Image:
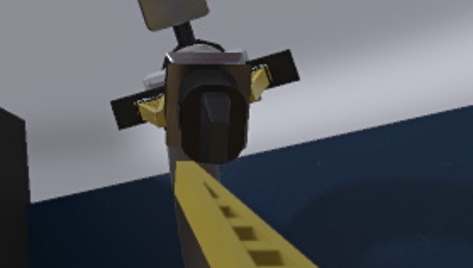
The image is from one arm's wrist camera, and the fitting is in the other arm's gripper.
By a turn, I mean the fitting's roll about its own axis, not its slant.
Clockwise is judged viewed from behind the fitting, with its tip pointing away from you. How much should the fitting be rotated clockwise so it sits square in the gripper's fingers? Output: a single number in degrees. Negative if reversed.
19

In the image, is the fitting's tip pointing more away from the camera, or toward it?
Toward
